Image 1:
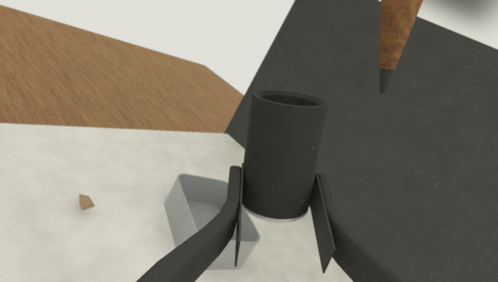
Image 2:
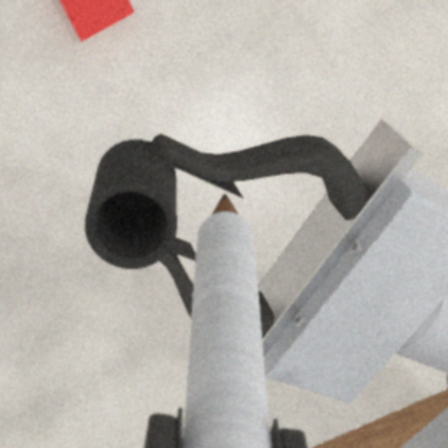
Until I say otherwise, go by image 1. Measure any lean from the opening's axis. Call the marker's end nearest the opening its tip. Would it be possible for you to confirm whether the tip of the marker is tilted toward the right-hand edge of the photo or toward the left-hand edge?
It is tilted toward the right-hand edge.
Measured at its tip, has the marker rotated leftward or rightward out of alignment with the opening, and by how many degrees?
Rightward, 2°
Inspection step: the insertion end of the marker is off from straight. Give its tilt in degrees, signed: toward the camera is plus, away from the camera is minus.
2°
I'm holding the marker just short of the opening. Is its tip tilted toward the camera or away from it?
Toward the camera.
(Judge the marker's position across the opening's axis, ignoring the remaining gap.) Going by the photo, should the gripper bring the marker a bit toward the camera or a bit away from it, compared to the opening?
A bit away from the camera, 8 mm.
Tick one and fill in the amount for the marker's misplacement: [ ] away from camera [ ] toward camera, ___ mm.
Toward camera, 8 mm
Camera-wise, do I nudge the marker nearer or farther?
farther
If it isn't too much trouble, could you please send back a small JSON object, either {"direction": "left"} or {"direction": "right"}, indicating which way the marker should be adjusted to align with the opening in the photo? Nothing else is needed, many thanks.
{"direction": "left"}
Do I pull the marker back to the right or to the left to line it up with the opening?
left
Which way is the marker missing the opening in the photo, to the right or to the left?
It's missing it to the right.
